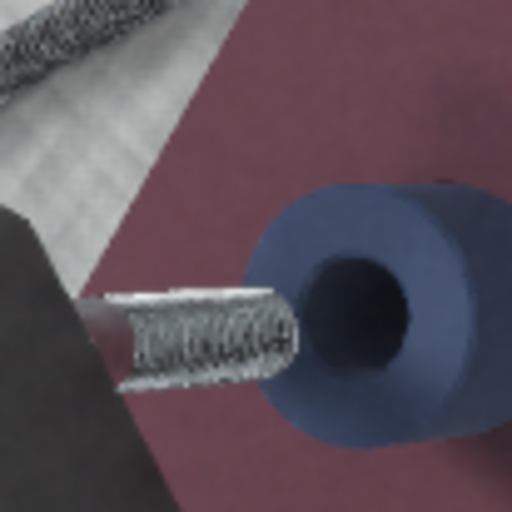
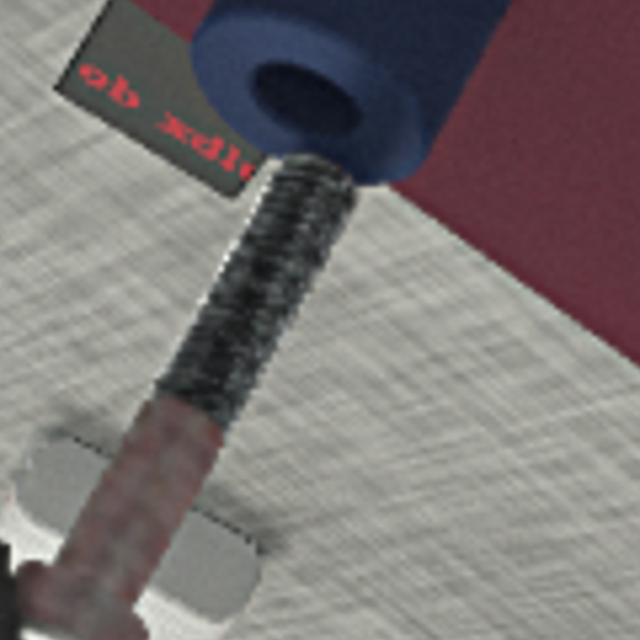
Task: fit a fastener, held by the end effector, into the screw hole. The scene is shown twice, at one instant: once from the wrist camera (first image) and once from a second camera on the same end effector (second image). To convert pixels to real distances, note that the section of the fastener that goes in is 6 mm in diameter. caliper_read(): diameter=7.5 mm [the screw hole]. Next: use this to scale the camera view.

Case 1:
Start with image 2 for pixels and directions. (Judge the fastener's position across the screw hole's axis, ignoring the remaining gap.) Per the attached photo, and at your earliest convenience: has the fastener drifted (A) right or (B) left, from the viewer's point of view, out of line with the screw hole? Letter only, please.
A

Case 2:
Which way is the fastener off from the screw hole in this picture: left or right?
right

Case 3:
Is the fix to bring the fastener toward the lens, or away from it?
Toward the lens, 5.1 mm.

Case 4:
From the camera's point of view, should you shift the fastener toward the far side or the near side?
The near side

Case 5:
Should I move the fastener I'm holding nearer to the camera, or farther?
I should move it nearer.
